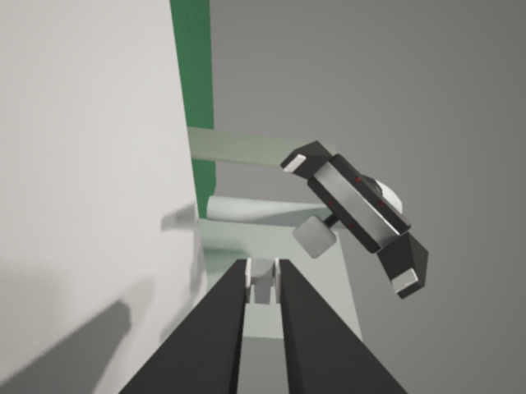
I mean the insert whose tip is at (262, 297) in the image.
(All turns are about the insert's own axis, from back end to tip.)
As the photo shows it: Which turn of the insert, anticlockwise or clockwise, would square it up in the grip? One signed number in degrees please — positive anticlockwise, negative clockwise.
6
